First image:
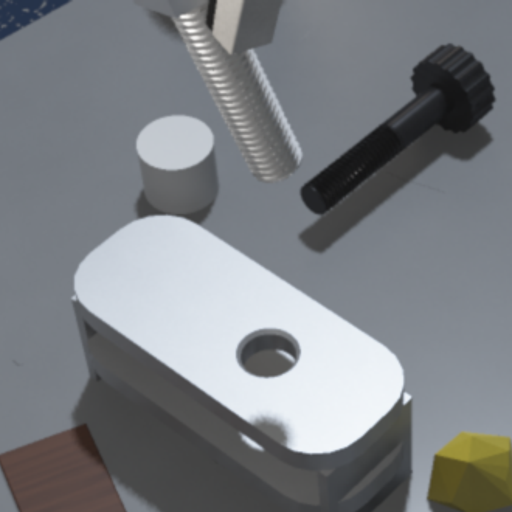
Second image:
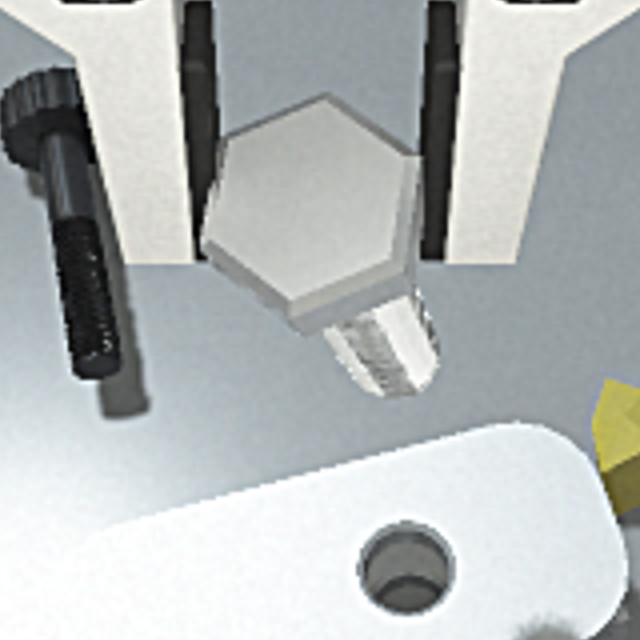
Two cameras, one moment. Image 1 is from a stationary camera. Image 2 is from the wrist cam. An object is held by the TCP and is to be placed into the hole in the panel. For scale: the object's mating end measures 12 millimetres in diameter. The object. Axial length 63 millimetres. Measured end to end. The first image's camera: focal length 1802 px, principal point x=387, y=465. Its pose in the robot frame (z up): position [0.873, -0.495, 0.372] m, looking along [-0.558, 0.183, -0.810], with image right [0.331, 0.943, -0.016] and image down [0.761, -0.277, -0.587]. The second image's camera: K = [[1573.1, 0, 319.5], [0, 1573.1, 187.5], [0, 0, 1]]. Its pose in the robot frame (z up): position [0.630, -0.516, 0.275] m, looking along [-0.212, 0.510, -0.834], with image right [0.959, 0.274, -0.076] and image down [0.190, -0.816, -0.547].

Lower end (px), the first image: x=276, y=162
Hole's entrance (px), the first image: x=268, y=352
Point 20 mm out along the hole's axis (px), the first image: x=262, y=297
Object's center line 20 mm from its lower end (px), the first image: x=245, y=99
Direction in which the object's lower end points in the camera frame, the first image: [0.27, 0.51, 0.82]
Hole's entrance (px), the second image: x=406, y=568
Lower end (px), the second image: x=393, y=353
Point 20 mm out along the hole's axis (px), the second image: x=402, y=520
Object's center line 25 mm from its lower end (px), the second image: x=366, y=304
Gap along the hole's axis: 59.3 mm
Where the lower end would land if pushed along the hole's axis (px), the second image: x=407, y=525
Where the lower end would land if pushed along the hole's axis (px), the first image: x=293, y=340
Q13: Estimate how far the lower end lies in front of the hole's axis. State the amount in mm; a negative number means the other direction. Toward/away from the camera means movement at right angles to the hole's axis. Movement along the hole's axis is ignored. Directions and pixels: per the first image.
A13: -3.0
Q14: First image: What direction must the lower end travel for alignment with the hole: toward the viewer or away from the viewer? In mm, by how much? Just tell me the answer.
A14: 3.0 mm toward
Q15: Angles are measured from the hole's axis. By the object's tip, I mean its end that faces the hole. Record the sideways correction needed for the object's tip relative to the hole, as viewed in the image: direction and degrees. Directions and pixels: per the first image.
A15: Left, 15°
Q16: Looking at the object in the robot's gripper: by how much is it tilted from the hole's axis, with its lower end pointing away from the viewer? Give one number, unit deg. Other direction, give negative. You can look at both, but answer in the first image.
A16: 2
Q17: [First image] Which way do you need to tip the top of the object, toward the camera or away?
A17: away
